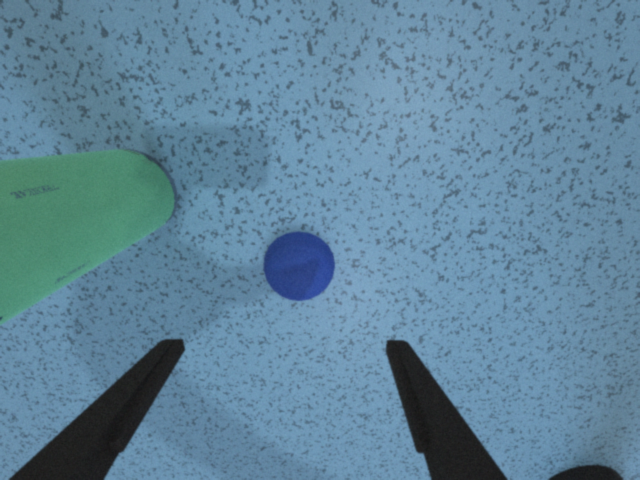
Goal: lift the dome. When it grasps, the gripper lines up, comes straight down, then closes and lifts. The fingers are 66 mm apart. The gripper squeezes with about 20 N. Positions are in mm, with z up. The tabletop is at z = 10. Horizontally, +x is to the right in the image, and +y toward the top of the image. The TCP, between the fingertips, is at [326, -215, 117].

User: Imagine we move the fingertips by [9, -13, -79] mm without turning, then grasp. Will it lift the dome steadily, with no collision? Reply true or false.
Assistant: false
